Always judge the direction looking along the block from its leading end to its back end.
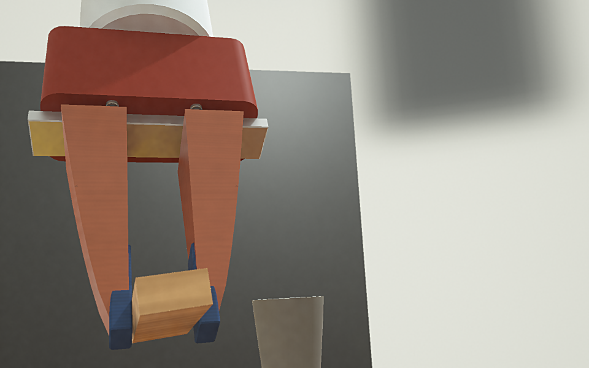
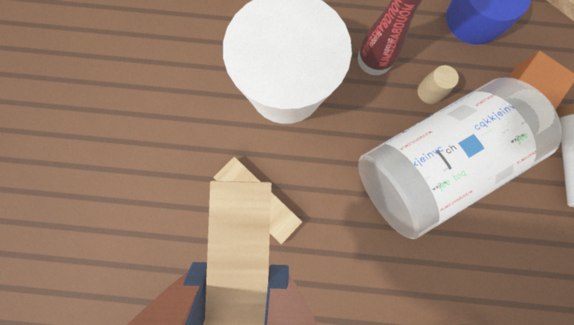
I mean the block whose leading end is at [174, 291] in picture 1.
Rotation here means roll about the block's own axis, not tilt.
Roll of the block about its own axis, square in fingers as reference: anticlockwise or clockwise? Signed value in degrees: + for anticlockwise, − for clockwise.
6
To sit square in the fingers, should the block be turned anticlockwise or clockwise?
Clockwise
